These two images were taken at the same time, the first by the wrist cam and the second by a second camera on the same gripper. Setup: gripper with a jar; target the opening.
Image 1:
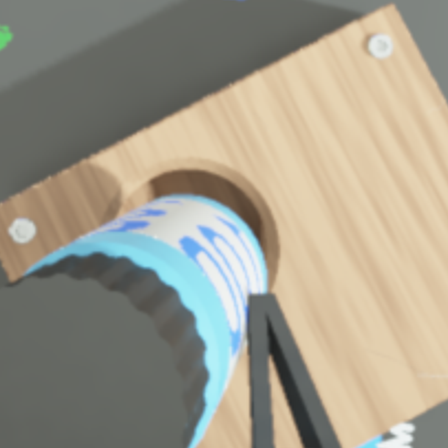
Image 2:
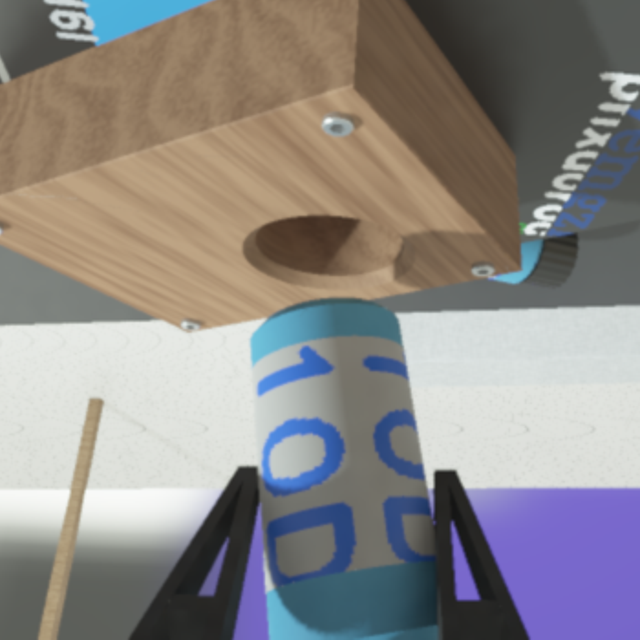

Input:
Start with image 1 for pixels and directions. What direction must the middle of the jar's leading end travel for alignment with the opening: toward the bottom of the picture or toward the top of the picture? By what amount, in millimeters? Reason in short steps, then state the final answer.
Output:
Leading end at (186, 276), opening at (188, 250)
Gap along the axis ≈ 13.0 mm
Pushed straight in, it lands at (187, 261)
Its miss has a component of 11.0 px toward the bottom of the picture
Scale that way ≈ 6.3 px/mm
Offset = 11.0 / 6.3 = 1.7 mm
=> 1.7 mm up

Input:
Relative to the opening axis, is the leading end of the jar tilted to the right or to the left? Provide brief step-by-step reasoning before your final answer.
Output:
Leading end at (186, 276)
50 mm back along its center line: (90, 375)
If it were straight, that would be at (178, 375)
The difference has a component of 88.4 px to the left
At about 10.19 px/mm, that's 88.4 / 10.19 = 8.7 mm
Its back end leans asin(8.7 / 50) = 10° that way, so its leading end points to the right
=> right
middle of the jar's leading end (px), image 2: (324, 322)
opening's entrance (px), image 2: (329, 255)
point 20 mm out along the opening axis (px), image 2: (321, 367)
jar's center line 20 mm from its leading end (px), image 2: (338, 445)
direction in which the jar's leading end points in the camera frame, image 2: [-0.16, -0.86, 0.49]
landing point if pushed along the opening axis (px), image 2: (329, 251)

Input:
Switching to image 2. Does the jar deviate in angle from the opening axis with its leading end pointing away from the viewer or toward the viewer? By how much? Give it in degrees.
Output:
1° away
